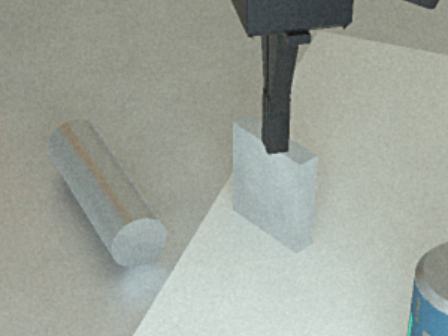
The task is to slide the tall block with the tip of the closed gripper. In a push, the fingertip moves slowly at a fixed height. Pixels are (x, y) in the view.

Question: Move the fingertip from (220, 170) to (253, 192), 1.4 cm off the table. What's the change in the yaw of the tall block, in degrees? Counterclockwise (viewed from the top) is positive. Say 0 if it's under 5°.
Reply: 0
